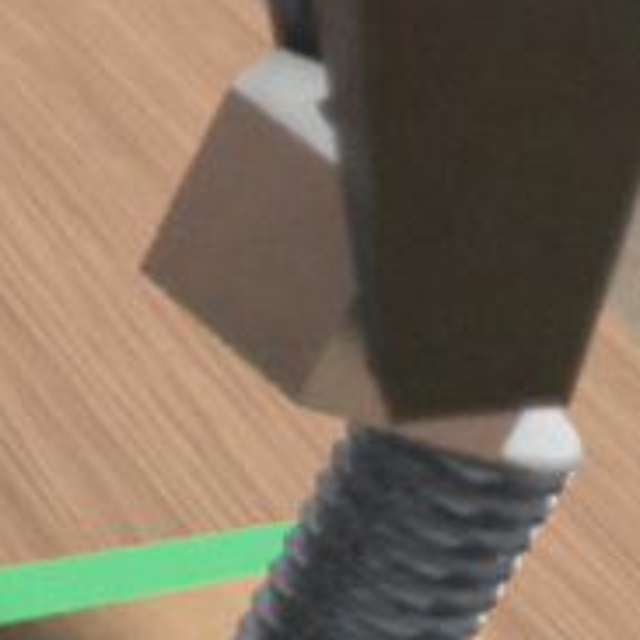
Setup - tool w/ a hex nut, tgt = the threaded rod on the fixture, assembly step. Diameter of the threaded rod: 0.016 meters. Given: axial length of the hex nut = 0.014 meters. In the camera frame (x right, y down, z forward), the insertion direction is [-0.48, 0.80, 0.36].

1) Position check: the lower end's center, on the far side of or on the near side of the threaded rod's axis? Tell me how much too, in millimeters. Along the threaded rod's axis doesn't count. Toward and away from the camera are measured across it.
5 mm to the near side
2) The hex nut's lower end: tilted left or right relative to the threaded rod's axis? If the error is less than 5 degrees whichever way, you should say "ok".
ok
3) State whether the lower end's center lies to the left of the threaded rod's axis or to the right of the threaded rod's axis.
left
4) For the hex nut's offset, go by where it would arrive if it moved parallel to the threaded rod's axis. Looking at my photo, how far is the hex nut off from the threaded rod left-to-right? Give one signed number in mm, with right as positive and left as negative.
-11 mm
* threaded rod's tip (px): [488, 398]
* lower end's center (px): [333, 334]
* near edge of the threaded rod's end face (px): [474, 431]
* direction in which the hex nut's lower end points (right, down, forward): [-0.48, 0.80, 0.36]
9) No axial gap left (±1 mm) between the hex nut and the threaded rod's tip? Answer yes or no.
yes
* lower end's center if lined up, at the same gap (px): [489, 396]
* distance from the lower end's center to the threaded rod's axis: 12 mm
